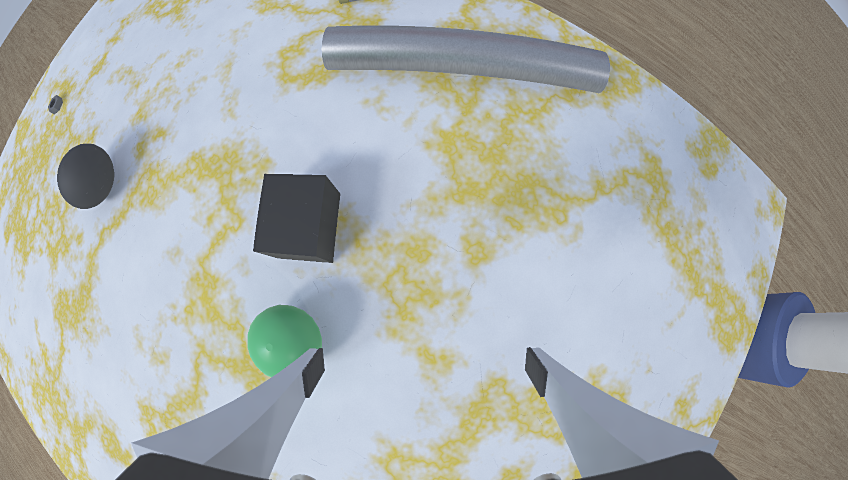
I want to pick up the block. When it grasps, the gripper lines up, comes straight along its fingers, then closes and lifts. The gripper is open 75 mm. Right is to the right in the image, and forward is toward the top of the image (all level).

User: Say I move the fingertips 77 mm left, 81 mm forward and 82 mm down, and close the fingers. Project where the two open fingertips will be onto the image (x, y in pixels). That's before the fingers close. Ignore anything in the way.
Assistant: [249, 205] and [359, 202]

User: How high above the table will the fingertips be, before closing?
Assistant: 20 mm

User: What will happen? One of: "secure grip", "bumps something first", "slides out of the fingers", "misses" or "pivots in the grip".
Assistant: secure grip

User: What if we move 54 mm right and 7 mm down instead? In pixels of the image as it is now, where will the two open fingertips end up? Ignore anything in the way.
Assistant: [467, 358] and [636, 345]

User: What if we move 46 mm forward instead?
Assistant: [325, 237] and [523, 236]

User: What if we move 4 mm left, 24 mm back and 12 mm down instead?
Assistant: [324, 410] and [507, 411]

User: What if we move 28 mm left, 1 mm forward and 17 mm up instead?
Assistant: [237, 358] and [456, 368]

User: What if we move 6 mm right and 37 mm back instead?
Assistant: [343, 450] and [537, 446]

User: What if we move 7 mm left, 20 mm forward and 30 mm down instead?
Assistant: [326, 304] and [492, 305]

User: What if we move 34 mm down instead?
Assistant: [343, 347] and [506, 346]

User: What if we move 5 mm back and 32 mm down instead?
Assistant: [342, 359] and [506, 358]
